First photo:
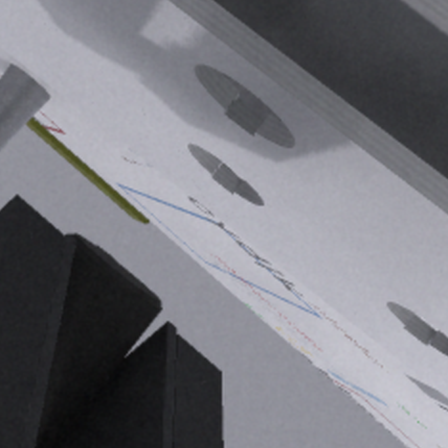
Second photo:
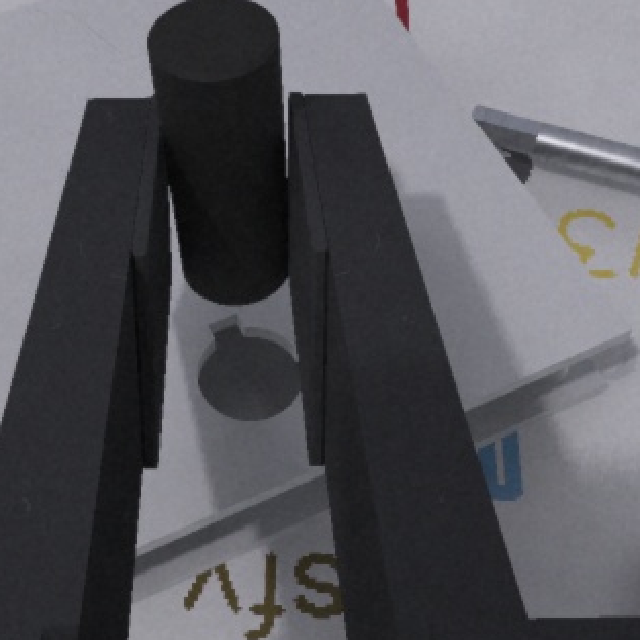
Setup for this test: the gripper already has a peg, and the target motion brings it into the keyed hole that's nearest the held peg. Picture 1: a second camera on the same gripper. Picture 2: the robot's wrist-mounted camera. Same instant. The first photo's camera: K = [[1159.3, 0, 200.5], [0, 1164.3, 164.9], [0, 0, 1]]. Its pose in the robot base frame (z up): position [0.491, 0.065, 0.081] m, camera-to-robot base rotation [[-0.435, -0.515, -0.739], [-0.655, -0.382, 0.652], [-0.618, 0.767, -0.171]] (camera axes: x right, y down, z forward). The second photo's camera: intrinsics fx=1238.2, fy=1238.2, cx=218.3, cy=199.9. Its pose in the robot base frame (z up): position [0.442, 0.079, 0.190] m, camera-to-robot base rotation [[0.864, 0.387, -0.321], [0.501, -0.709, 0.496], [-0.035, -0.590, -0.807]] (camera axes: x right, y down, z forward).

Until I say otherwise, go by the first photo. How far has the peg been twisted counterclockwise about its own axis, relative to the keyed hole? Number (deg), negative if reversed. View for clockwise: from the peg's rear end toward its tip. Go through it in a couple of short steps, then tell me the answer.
Across its tip, its midline runs from (77, 235) to (159, 298)
Matched to the keyed hole, that would run from (76, 233) to (161, 301)
So it's rolled about 23° clockwise
Answer: -23
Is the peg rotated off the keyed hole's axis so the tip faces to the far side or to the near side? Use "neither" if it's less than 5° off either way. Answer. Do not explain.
near side
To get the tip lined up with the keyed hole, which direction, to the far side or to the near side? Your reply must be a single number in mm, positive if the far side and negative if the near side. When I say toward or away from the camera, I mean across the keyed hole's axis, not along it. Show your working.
The first photo: tip at (118, 267), keyed hole at (244, 106)
The second photo: tip at (237, 265), keyed hole at (250, 373)
Let g be the gap along the axis, d the offset away from the first photo's camera, and s the offset to the right in the first photo
s ≈ 0.3 mm
In the first photo it looks 20.6 mm out along the axis: 0.97 g + 0.23 d = 20.6
In the second photo it looks 11.9 mm out along the axis: 0.47 g + 0.84 d - 0.27 s = 11.9
Solving: g = 20.6 mm, d = 2.7 mm
Answer: -2.7
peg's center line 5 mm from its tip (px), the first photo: (87, 306)
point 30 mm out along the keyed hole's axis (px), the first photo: (56, 340)
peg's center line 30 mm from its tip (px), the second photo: (215, 59)
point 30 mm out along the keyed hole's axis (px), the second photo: (246, 234)
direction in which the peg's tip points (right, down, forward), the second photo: [0.08, 0.68, 0.73]
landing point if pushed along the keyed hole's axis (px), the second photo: (241, 355)
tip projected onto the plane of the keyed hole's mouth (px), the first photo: (242, 112)
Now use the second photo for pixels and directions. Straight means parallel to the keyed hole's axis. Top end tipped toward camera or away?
away
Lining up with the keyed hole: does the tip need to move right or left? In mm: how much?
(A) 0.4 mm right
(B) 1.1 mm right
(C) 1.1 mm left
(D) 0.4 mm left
B
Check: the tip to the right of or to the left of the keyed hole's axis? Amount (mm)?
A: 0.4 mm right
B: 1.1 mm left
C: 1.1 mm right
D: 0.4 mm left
B
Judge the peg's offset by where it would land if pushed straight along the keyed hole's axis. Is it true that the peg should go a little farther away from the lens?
No
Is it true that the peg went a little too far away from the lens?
Yes
